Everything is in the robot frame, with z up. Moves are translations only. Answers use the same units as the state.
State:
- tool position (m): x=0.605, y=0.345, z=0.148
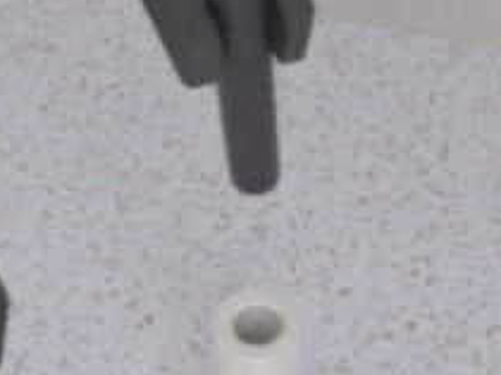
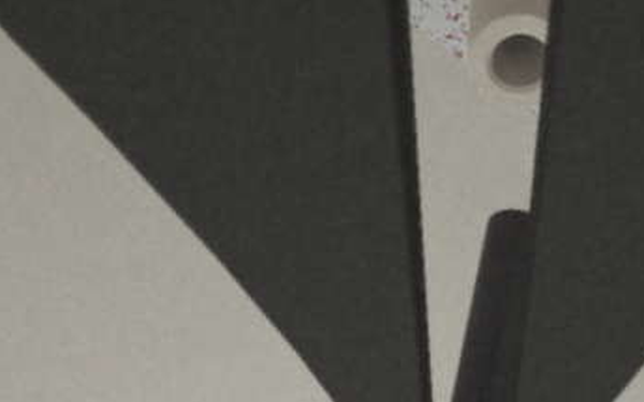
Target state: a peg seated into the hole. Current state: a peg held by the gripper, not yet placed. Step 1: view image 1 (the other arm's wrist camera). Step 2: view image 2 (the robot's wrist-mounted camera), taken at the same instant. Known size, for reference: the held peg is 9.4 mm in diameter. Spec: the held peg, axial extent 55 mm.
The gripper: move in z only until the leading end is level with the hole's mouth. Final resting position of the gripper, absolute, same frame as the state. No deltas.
x=0.605, y=0.345, z=0.103
